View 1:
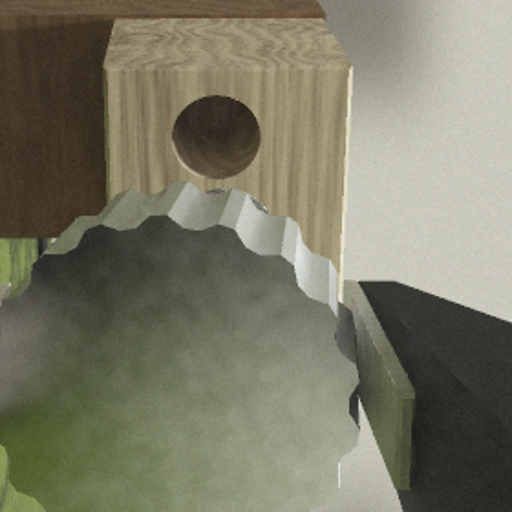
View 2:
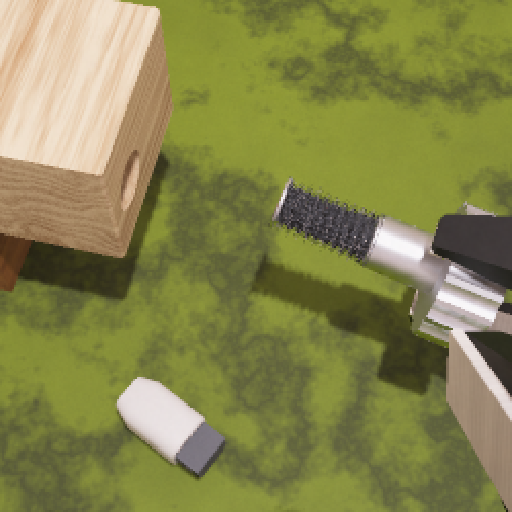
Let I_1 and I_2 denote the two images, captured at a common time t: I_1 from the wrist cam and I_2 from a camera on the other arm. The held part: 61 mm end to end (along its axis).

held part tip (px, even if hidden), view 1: (226, 234)
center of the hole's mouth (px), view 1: (216, 138)
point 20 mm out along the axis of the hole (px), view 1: (220, 173)
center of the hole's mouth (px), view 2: (130, 179)
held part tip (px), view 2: (278, 202)
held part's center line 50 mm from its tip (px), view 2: (451, 272)
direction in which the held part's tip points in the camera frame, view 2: [-0.92, -0.38, 0.07]
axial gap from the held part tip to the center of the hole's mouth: 41.8 mm
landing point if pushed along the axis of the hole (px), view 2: (132, 173)
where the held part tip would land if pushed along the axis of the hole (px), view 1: (216, 148)
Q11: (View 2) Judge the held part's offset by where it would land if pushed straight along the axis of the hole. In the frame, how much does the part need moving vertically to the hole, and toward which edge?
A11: 1.9 mm, toward the bottom edge
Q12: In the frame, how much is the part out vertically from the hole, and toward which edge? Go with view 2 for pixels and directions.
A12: 1.9 mm, toward the top edge
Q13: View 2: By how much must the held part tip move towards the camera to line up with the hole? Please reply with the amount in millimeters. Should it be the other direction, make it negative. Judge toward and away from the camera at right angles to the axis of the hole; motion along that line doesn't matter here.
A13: 0.9
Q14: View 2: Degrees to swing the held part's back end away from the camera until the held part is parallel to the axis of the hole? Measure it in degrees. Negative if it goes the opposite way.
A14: -4
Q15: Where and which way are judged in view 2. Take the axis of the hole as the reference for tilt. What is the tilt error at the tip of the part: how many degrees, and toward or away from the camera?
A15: 4° toward the camera
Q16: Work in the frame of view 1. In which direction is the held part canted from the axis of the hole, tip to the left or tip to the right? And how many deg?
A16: right, 7°
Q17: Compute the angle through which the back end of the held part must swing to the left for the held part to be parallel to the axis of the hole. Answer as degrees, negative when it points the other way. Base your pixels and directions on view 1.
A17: -7
